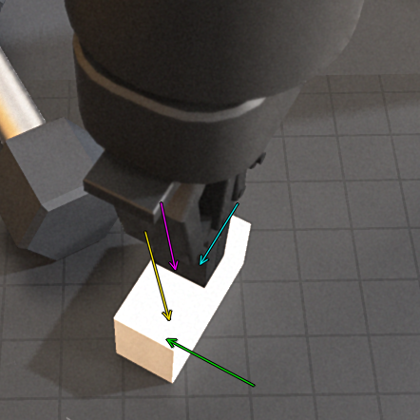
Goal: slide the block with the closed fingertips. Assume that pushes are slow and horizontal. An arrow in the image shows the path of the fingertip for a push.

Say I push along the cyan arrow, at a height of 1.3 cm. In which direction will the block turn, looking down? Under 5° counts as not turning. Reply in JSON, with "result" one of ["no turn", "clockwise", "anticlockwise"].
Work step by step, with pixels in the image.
The push goes from [237, 203] to [200, 263].
In the image, it goes mostly down.
The center of mass is at [182, 289]. Projected to the push's height, it's at [182, 294].
The push's line passes through the center of mass.
Pushing down, through the center of mass, slides it with almost no turn.
Answer: {"result": "no turn"}
